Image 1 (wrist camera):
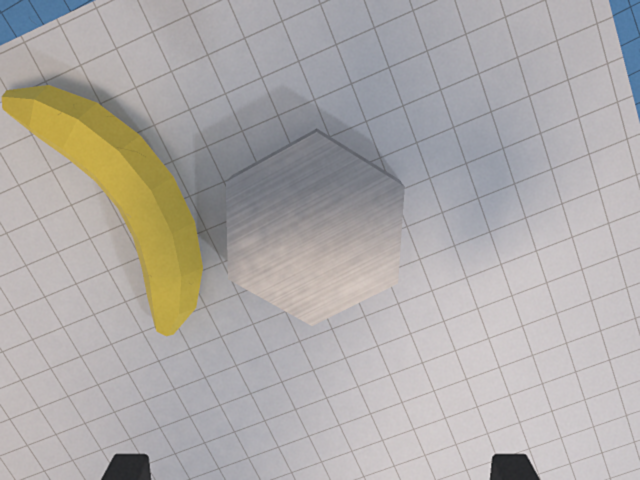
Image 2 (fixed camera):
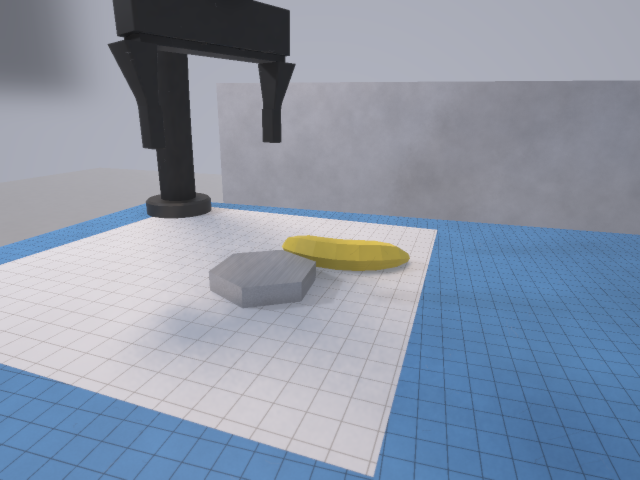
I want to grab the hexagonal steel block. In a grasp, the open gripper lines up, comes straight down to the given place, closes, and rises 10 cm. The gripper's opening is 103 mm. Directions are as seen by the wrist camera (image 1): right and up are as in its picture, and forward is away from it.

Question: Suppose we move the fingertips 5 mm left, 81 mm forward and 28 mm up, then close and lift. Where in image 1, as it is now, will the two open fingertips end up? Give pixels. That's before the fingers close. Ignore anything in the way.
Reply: (194, 337) and (423, 337)

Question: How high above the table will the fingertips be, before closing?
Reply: 27 mm

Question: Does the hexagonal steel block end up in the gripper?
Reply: No.

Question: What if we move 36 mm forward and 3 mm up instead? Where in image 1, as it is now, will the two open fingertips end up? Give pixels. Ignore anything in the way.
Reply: (180, 425) and (460, 425)

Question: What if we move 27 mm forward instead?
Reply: (174, 442) and (466, 443)

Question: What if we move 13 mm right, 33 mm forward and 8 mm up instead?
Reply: (214, 415) and (497, 415)
